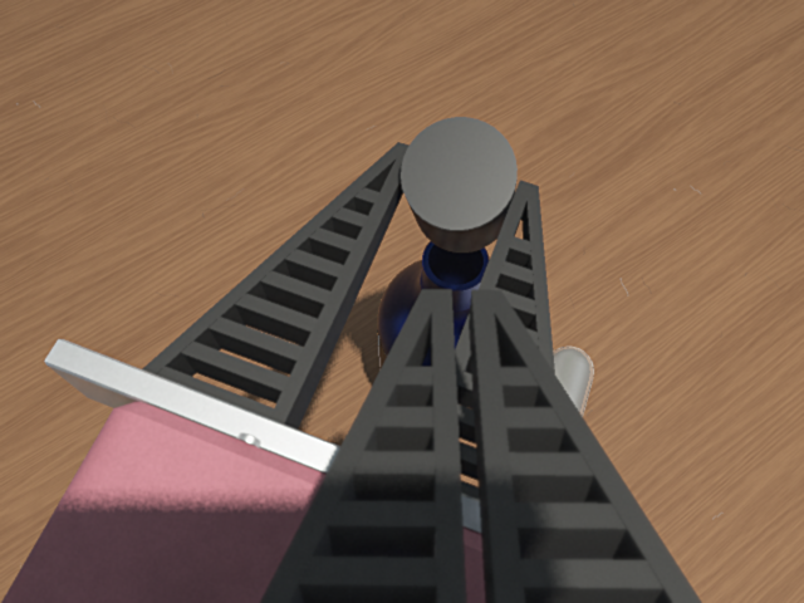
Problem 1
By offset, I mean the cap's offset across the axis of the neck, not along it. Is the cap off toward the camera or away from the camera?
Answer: toward the camera
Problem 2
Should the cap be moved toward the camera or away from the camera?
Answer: away from the camera
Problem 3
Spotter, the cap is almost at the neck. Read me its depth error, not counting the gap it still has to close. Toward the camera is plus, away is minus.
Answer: +2.3 mm
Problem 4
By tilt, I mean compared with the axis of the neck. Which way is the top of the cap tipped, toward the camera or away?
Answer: toward
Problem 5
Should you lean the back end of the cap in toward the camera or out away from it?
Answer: away
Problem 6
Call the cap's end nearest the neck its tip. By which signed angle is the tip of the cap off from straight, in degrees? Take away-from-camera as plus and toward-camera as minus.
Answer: +20°
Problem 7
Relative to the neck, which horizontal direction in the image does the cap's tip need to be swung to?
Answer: Left
